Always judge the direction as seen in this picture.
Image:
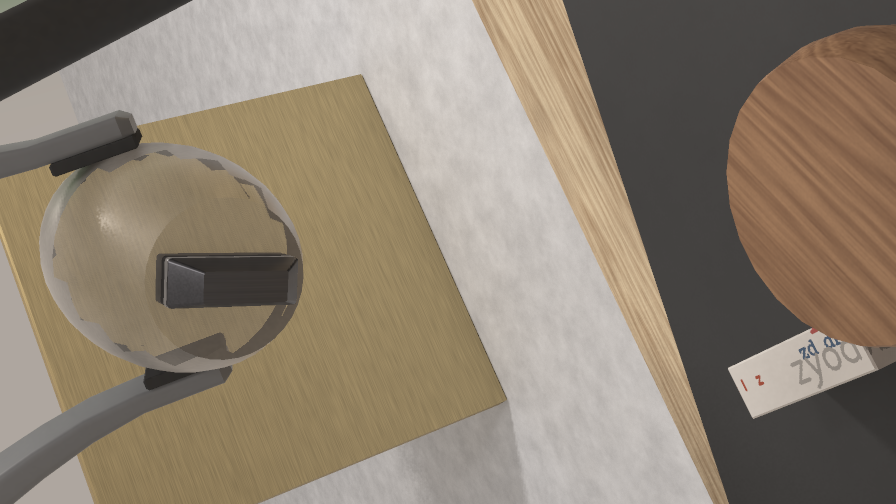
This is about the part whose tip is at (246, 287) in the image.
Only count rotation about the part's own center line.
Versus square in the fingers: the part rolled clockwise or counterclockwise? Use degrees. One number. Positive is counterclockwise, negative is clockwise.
-24
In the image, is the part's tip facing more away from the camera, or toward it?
toward
